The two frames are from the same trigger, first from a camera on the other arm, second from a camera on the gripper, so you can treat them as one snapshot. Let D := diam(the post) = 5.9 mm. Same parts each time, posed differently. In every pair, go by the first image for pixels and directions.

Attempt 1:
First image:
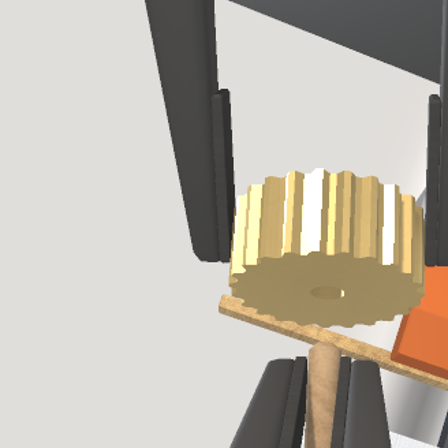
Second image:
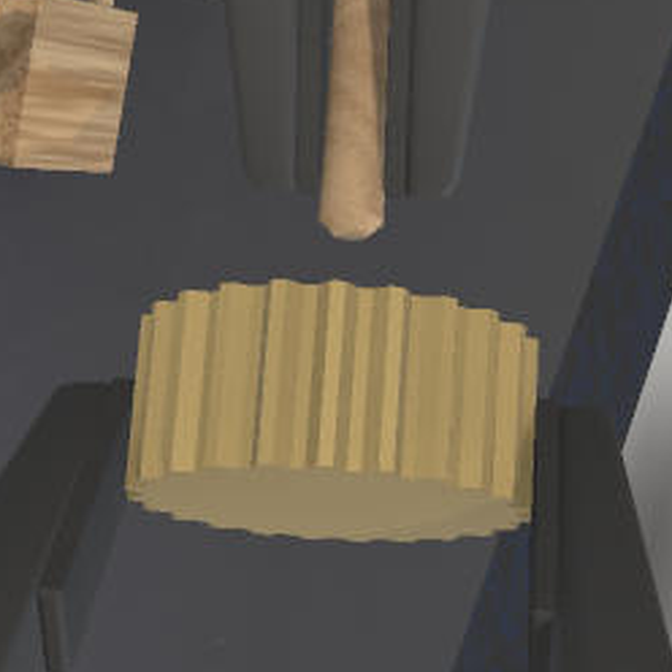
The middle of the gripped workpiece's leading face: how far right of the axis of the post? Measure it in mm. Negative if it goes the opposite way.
0.0
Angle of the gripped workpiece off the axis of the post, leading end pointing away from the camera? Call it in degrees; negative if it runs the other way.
0
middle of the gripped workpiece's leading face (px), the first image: (327, 293)
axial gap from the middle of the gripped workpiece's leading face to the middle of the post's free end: 10.2 mm

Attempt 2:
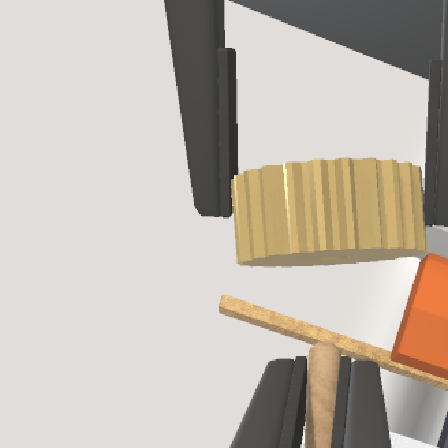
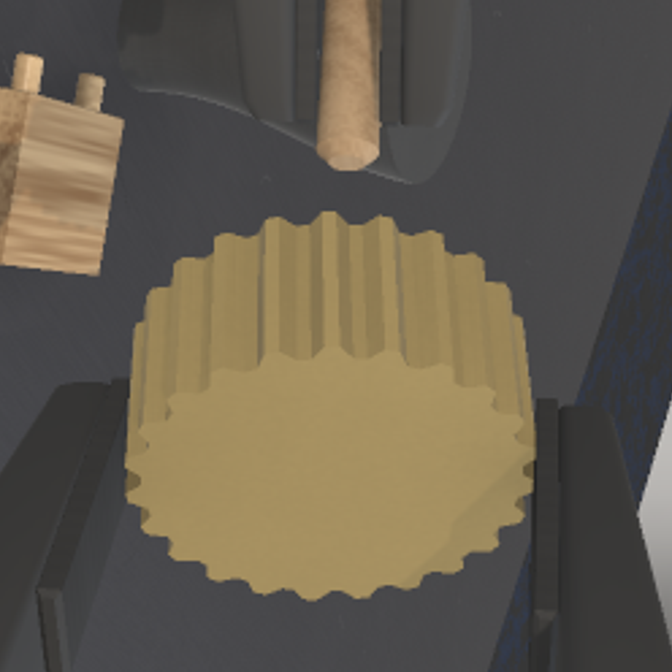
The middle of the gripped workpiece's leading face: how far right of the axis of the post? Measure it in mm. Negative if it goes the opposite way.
0.8
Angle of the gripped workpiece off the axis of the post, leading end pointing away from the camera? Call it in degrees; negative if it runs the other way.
21
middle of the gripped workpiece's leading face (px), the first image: (333, 258)
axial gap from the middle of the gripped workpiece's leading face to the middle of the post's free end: 18.3 mm

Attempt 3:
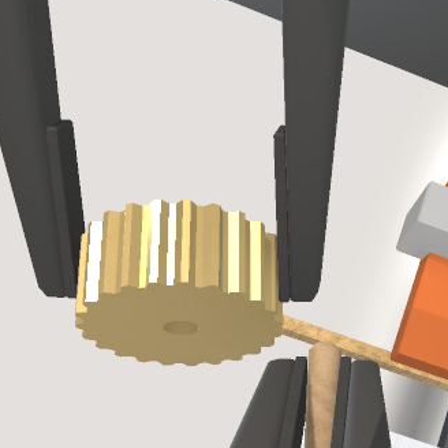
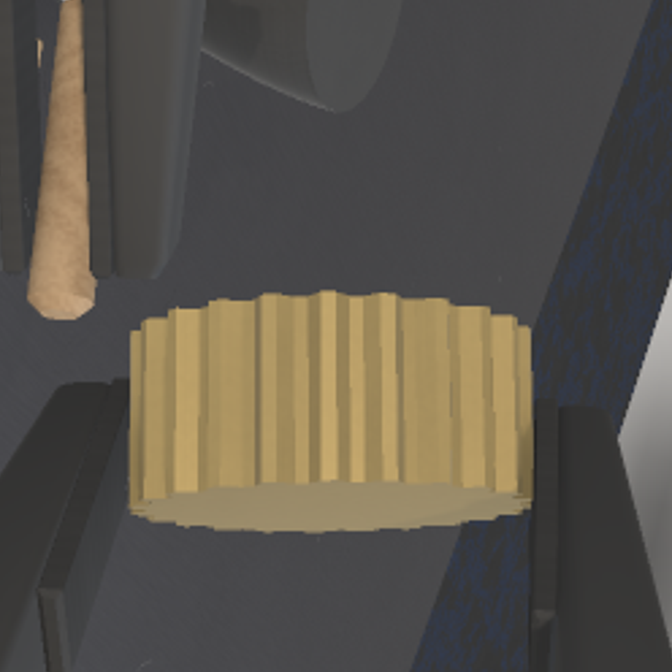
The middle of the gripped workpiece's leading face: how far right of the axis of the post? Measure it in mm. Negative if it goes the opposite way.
-25.5
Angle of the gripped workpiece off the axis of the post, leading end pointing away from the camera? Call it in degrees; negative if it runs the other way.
-4
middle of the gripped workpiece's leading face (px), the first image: (181, 328)
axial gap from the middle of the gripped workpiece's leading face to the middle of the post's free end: 1.8 mm
